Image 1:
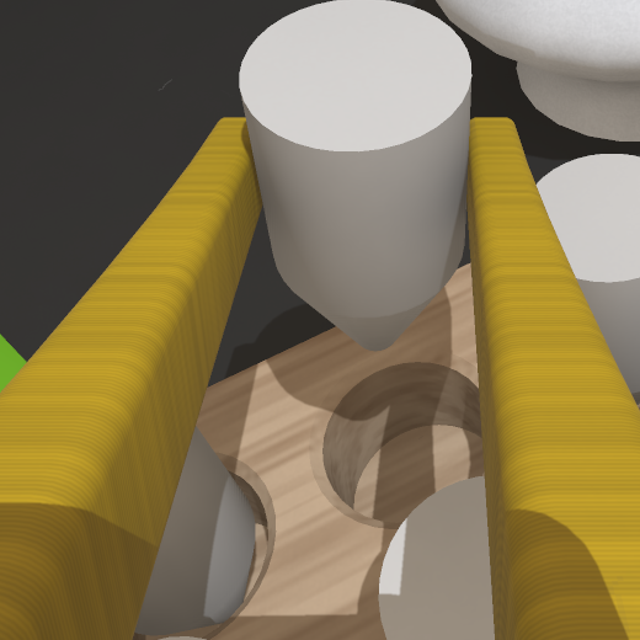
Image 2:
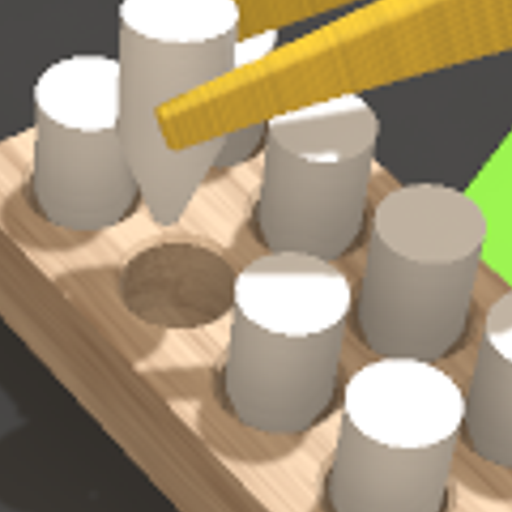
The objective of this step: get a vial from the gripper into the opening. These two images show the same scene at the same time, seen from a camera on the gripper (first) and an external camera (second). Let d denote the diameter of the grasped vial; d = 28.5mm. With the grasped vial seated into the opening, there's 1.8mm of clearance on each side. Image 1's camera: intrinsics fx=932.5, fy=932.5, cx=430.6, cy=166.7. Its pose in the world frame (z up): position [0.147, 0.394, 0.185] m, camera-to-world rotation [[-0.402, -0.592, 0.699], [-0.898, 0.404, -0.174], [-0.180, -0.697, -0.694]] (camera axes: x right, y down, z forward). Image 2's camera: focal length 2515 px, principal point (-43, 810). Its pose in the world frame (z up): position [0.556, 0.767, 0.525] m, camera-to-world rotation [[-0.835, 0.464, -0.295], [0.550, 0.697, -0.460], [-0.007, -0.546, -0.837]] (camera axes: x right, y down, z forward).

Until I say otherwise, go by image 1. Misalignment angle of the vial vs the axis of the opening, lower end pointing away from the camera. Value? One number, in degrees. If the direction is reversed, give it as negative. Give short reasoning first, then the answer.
Lower end at (376, 332)
50 mm back along its center line: (359, 119)
If it were straight, that would be at (292, 114)
The difference has a component of 22.8 px closer to the camera
At about 4.86 px/mm, that's 22.8 / 4.86 = 4.7 mm
Its back end leans asin(4.7 / 50) = 5° that way, so its lower end points farther from the camera
Answer: 5
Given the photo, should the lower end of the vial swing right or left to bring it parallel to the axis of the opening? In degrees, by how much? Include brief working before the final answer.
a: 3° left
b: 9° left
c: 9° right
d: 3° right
Lower end at (376, 332)
50 mm back along its center line: (359, 119)
If it were straight, that would be at (292, 114)
The difference has a component of 60.3 px right
At about 7.68 px/mm, that's 60.3 / 7.68 = 7.9 mm
Its back end leans asin(7.9 / 50) = 9° that way, so its lower end points left
Answer: c
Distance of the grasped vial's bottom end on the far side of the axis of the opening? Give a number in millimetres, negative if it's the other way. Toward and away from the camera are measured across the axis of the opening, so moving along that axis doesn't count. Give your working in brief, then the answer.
Image 1: lower end at (376, 332), opening at (405, 431)
Image 2: lower end at (165, 217), opening at (179, 279)
Let g be the gap along the axis, d the offset away from image 1's camera, and s the offset to the right in image 1
s ≈ 1.5 mm
In image 1 it looks 16.7 mm out along the axis: 0.52 g + 0.85 d - 0.01 s = 16.7
In image 2 it looks 15.6 mm out along the axis: 0.71 g - 0.41 d + 0.57 s = 15.6
Solving: g = 23.7 mm, d = 5.1 mm
Answer: 5.1
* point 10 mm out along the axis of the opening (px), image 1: (394, 403)
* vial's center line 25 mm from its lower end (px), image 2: (171, 133)
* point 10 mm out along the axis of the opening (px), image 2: (182, 252)
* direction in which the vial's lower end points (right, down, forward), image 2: [0.00, 0.69, 0.72]
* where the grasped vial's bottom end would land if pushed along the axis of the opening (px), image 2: (160, 283)
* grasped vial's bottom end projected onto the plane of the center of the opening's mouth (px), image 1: (404, 405)
